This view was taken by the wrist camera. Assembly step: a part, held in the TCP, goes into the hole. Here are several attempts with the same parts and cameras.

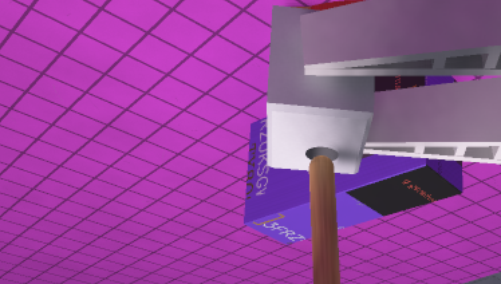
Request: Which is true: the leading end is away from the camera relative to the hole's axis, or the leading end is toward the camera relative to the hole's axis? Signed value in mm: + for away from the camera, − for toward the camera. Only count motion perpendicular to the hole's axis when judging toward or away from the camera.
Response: -1.3
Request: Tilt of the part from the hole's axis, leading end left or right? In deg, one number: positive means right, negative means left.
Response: -4
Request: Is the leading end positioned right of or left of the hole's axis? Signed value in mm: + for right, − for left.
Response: -0.2
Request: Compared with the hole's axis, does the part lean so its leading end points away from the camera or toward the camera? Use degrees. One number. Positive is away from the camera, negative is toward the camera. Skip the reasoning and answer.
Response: 8
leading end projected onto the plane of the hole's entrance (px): (321, 152)

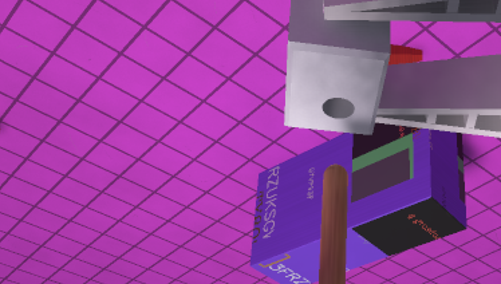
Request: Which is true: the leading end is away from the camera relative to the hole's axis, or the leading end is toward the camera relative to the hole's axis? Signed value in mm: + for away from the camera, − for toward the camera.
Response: 3.6
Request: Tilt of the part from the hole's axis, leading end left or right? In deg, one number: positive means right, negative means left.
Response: 0
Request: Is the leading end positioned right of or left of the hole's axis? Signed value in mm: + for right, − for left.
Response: 0.0
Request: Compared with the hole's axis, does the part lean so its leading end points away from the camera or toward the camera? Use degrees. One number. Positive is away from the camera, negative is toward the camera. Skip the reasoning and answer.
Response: 4
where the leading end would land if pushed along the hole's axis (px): (338, 117)

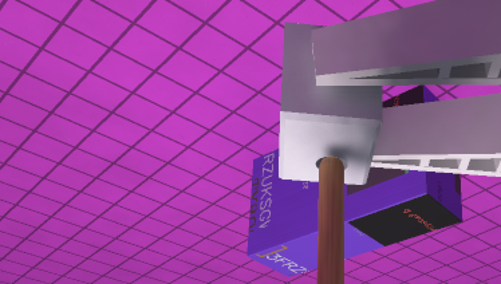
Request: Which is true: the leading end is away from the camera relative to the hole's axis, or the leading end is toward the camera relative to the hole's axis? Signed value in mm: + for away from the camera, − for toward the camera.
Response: -7.3
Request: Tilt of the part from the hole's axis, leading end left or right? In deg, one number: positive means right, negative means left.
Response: -1
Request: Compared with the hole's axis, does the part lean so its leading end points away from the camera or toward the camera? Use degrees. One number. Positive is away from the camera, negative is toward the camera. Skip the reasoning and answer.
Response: 4
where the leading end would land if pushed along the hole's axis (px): (332, 149)

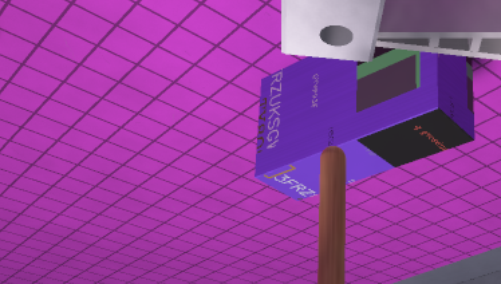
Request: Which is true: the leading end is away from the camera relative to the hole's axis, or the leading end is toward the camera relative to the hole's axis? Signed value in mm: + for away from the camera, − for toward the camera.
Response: 2.5
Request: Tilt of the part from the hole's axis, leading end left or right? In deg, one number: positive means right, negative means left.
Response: -1
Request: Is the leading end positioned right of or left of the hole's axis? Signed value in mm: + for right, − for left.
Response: 0.1
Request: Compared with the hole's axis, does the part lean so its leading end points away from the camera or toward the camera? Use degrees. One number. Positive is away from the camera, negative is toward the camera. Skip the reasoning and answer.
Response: 1
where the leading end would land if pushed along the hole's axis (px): (336, 42)

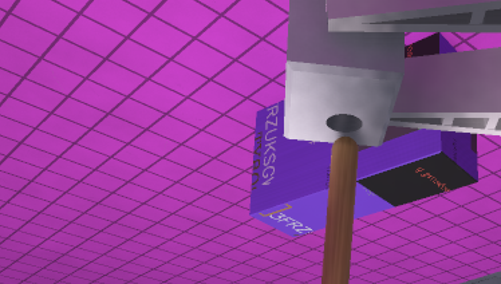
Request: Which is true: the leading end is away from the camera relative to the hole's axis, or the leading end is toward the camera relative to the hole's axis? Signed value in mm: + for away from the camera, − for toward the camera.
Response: 3.5
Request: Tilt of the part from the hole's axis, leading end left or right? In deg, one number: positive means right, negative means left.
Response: 3
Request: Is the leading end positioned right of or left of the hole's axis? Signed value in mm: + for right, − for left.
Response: 0.5
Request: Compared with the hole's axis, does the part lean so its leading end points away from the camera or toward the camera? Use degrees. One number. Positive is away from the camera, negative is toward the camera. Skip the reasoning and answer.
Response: -8
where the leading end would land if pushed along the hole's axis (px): (346, 131)

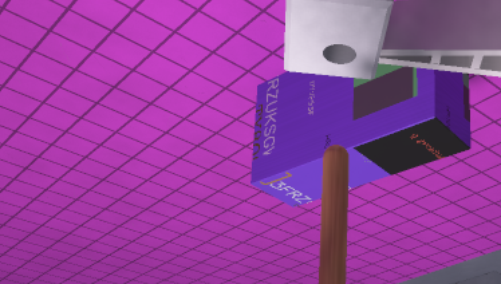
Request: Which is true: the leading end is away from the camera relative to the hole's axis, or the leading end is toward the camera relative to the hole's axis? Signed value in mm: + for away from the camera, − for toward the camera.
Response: 0.0
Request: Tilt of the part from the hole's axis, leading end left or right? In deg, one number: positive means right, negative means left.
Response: 0
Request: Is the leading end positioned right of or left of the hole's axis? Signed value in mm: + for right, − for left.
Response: 0.0
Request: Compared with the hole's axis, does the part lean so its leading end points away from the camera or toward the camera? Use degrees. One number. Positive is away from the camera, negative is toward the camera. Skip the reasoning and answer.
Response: 0
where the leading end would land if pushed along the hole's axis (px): (339, 54)

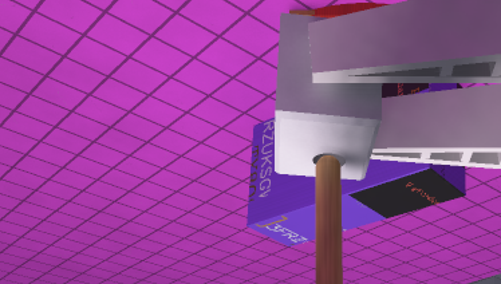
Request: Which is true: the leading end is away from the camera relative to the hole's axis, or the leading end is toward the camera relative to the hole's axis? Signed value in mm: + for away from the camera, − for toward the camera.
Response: -2.3
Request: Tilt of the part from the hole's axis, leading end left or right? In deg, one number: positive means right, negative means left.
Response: -2
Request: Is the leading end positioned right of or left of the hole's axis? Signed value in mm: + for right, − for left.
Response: -0.3
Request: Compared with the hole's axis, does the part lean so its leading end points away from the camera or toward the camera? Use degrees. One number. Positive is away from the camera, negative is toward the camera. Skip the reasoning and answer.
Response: 8
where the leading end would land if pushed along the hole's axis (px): (328, 156)

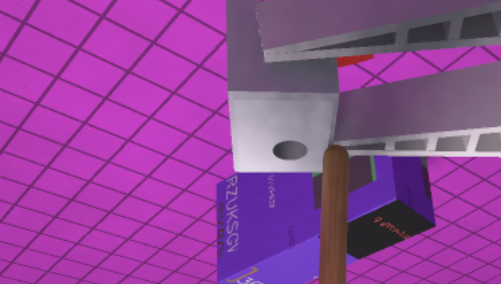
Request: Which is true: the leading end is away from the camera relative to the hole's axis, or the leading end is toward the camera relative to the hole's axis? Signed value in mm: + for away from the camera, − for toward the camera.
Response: -1.3
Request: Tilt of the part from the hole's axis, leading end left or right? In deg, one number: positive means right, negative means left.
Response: 6
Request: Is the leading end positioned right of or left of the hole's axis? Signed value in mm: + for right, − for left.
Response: 11.2
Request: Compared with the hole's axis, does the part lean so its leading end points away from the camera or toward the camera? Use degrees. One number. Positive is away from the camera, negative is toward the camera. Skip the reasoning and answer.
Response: -6
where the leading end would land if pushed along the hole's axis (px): (336, 145)
